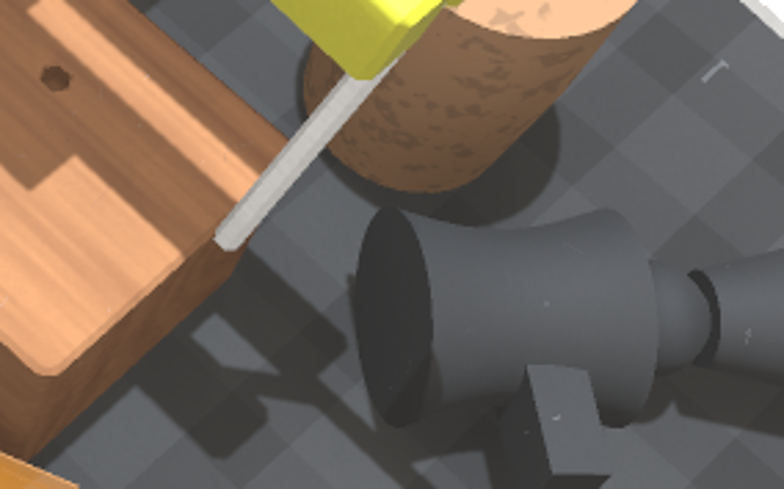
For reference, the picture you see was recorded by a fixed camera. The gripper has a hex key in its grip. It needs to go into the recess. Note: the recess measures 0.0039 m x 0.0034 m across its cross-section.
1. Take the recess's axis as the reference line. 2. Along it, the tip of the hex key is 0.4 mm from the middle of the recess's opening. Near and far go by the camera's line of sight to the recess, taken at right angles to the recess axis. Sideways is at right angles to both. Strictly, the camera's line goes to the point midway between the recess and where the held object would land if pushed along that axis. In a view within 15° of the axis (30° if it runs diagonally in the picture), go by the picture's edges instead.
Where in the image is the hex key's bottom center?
(225, 239)
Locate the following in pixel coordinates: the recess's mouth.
(56, 76)
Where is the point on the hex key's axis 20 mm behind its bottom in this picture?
(296, 155)
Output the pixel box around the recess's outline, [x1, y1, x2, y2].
[41, 64, 71, 89]
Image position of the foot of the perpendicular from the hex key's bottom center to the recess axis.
(57, 75)
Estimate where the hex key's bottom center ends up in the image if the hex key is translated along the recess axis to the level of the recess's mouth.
(225, 241)
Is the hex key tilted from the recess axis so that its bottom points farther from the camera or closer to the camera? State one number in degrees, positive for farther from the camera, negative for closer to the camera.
-6
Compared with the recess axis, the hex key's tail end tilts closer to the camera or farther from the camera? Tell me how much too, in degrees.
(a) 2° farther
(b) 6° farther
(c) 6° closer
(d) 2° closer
b
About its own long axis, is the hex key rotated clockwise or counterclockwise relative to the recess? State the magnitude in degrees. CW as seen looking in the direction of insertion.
Can't tell exactly from this view: somewhere between 12° clockwise and 17° counterclockwise. A closer look or another angle would help.
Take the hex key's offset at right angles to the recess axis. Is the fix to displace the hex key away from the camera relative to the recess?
Yes
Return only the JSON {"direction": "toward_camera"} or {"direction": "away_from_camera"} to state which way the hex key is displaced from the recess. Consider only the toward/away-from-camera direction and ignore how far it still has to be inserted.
{"direction": "toward_camera"}
